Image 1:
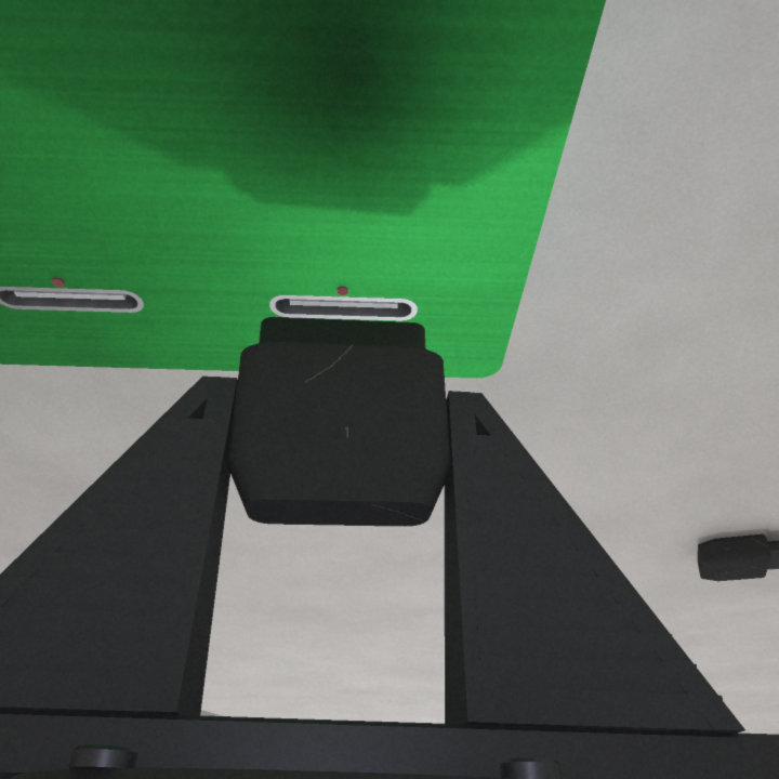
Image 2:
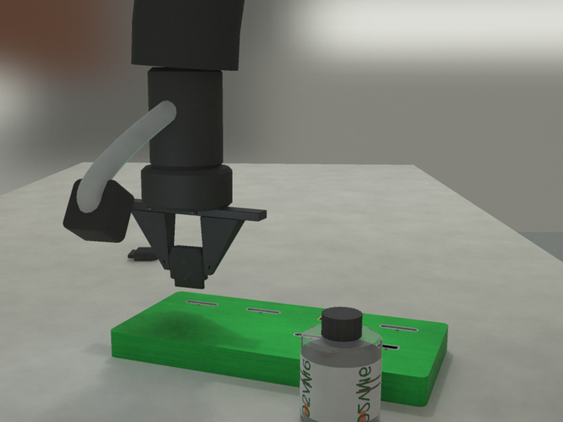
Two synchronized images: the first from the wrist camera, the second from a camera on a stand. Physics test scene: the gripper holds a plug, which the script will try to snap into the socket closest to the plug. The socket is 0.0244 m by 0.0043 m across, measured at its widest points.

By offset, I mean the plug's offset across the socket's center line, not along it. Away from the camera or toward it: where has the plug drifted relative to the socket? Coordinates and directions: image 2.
Toward it
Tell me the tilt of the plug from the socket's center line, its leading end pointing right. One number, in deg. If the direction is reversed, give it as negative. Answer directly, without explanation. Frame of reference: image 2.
+2
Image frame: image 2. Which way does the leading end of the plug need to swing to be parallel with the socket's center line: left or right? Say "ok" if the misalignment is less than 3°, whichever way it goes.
ok
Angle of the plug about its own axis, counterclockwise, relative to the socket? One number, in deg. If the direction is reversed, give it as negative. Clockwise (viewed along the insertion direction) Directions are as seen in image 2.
-3
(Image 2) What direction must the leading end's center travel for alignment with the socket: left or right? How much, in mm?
right, 8.7 mm
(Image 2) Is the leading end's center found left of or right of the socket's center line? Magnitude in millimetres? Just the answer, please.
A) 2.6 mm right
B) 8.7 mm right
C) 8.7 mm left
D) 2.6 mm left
C
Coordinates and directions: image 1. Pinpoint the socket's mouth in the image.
(343, 308)
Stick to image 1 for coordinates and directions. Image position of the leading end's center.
(343, 327)
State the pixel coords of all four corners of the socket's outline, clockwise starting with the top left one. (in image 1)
(275, 298), (411, 302), (410, 317), (277, 313)
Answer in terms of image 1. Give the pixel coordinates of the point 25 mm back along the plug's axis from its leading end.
(340, 481)
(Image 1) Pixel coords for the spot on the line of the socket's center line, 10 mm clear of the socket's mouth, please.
(340, 354)
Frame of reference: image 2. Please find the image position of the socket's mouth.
(201, 303)
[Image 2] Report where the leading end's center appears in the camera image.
(189, 287)
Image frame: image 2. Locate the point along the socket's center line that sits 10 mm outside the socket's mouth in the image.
(201, 290)
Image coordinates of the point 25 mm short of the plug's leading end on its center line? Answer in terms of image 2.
(187, 253)
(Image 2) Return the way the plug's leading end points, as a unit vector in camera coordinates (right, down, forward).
[0.03, 0.98, 0.19]
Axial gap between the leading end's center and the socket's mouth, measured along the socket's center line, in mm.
16.6 mm
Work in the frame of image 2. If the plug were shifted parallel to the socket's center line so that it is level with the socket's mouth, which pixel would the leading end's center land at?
(190, 309)
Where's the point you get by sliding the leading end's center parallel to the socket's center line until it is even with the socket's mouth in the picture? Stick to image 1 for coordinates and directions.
(348, 243)
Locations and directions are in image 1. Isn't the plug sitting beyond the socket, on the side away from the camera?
No
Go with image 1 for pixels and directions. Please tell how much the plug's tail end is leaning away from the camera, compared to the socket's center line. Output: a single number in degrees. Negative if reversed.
-1
